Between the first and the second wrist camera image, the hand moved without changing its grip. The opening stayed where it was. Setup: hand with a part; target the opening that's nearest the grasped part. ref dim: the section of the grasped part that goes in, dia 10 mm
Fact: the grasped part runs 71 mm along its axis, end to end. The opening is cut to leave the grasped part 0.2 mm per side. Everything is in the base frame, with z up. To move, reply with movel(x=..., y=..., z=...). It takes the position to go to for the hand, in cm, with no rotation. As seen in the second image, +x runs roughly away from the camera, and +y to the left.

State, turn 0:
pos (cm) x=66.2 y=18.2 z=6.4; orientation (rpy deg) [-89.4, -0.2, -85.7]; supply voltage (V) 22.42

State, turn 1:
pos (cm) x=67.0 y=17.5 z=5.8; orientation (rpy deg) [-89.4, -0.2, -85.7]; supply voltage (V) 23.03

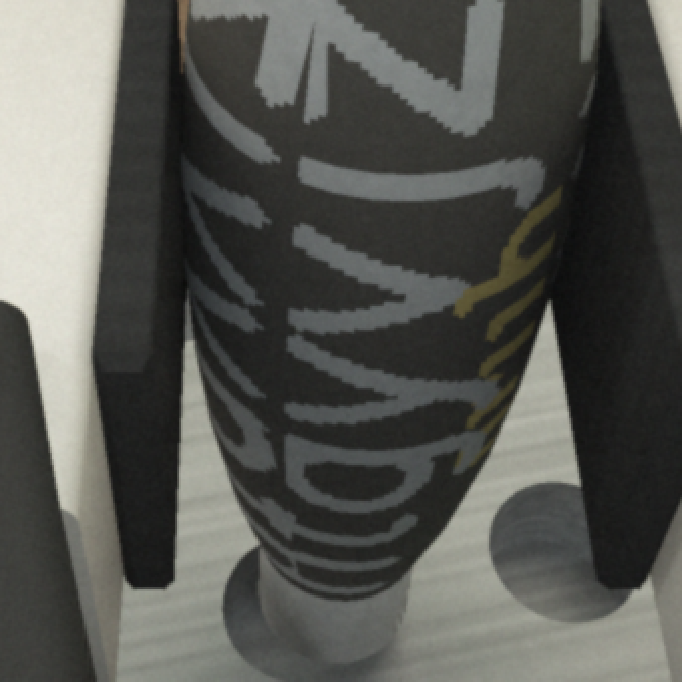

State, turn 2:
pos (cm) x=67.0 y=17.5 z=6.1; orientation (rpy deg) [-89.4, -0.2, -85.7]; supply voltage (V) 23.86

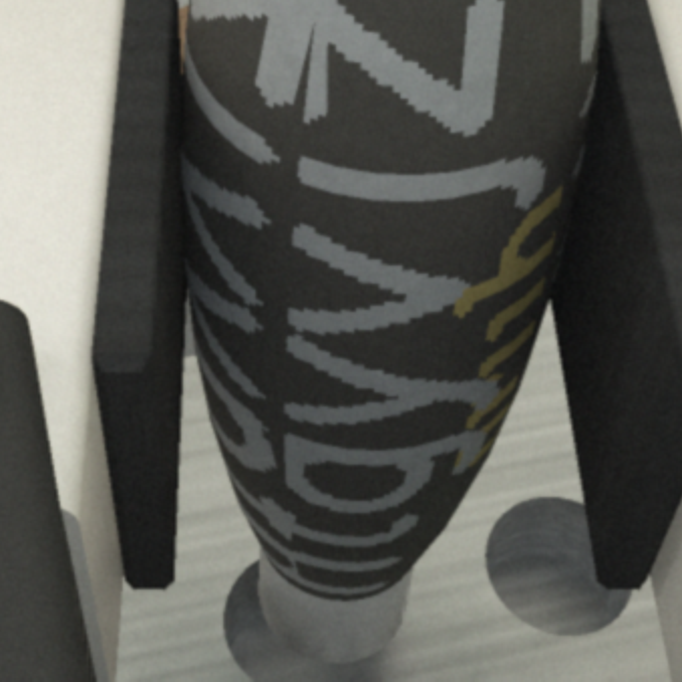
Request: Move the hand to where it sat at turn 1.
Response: movel(x=67.0, y=17.5, z=5.8)
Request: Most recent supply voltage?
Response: 23.86 V
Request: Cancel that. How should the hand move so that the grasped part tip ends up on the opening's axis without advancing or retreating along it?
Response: movel(x=67.0, y=17.7, z=6.1)
